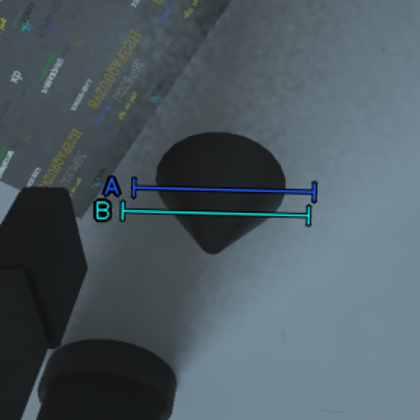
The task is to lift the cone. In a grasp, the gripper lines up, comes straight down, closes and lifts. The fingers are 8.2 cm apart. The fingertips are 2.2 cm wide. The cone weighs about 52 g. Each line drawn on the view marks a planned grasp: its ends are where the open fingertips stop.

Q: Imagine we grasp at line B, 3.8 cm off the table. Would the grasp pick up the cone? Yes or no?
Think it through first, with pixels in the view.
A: Open fingertips: (122, 210) and (308, 215)
Way in: clear.
The fingers overlap it by 0.4 cm from their tips.
They meet a corner or a slope.
That's too steep for friction to hold.
Answer: No
